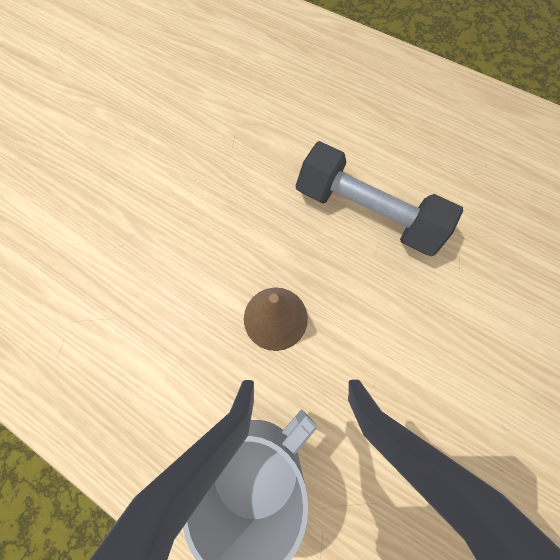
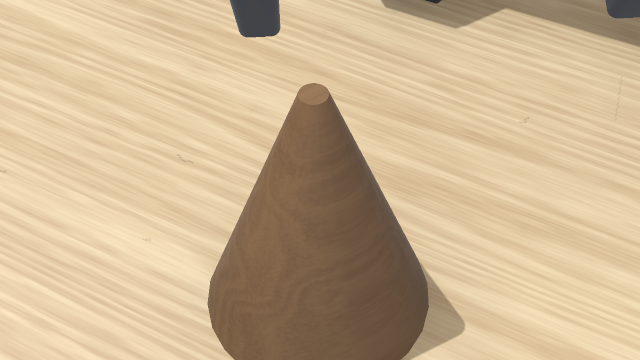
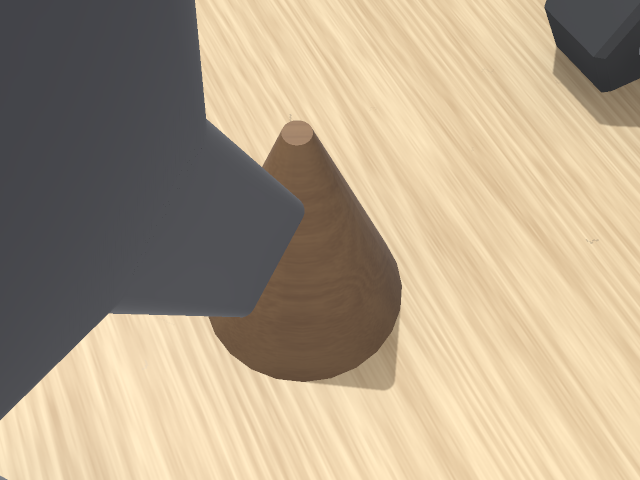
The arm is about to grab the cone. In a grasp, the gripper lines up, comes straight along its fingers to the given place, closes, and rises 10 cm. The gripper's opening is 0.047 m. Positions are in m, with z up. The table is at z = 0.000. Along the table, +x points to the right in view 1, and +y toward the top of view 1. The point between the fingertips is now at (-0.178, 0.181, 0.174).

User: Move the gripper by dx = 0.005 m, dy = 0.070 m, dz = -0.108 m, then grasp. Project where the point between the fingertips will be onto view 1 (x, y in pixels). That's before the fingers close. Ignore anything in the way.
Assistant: (297, 305)

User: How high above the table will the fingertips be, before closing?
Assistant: 0.066 m

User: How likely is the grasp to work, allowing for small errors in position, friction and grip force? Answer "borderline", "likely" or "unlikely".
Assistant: unlikely

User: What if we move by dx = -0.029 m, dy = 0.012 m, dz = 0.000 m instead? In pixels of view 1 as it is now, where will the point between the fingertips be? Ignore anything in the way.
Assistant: (243, 366)

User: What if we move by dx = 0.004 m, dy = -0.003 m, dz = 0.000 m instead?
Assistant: (309, 397)

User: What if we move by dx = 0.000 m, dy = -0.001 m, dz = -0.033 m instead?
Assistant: (297, 391)

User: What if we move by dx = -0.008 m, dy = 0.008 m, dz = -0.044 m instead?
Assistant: (283, 375)

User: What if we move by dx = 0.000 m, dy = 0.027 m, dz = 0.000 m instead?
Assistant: (300, 337)

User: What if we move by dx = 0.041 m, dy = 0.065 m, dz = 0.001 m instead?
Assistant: (372, 268)

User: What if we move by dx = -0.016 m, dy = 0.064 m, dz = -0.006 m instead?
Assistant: (271, 274)

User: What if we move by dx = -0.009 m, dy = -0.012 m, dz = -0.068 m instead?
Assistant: (282, 405)
